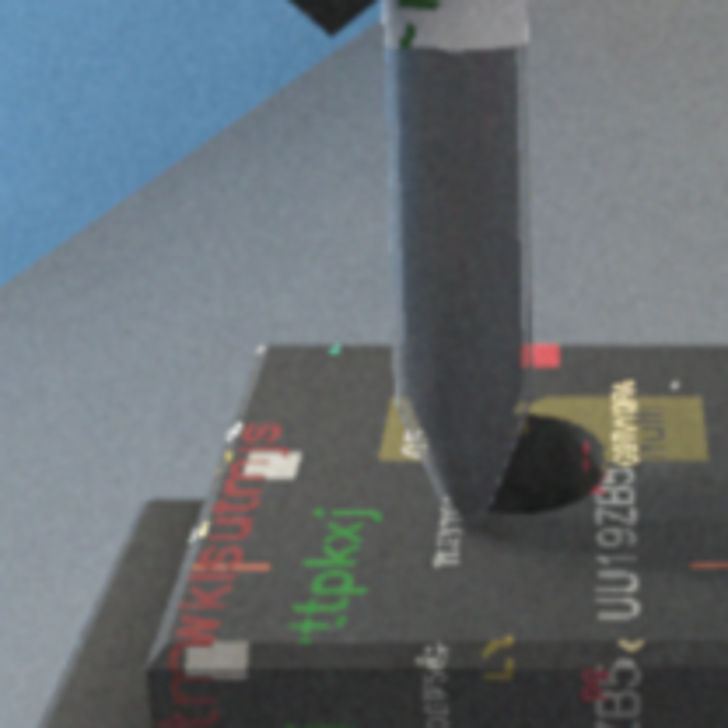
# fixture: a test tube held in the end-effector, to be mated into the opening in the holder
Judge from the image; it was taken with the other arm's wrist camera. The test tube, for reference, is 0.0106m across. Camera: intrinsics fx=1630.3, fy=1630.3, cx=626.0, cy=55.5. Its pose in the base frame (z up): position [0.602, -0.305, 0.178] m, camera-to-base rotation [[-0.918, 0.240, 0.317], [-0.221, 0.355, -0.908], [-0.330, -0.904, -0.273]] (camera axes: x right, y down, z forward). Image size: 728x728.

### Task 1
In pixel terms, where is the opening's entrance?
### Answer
[523, 461]

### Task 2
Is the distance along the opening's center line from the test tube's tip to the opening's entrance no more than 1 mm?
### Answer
yes

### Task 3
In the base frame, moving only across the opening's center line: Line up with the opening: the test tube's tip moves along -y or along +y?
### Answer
-y

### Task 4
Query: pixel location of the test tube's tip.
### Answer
[467, 518]

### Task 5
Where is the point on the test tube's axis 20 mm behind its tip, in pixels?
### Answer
[461, 265]

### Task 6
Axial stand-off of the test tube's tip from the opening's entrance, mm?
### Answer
0.5 mm

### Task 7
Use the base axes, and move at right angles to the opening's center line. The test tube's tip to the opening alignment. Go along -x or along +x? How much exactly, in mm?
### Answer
1.8 mm -x

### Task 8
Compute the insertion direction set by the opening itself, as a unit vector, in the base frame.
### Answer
[0.35, 0.00, -0.94]

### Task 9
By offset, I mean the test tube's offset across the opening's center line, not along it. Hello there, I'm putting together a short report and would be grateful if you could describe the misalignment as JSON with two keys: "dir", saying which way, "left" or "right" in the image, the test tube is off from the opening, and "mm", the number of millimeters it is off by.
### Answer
{"dir": "left", "mm": 4.5}

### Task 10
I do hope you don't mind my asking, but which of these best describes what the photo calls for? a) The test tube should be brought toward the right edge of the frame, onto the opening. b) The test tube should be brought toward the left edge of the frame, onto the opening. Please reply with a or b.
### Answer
a

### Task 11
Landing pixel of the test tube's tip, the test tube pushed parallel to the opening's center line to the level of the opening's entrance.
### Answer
[467, 524]

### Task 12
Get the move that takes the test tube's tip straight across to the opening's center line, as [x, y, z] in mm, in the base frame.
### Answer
[-1.8, -8.8, -0.7]

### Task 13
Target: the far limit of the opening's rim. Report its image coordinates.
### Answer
[521, 413]

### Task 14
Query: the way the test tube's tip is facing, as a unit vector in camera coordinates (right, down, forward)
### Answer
[0.01, 0.99, 0.10]

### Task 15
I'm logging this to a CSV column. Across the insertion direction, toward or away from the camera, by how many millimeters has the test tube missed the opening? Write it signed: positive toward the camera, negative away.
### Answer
7.8

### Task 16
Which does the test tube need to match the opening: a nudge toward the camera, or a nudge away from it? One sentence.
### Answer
It needs a nudge away from the camera.

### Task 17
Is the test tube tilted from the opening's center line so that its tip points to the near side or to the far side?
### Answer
near side

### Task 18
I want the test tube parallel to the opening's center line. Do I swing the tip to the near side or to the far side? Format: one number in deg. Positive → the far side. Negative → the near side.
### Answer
16
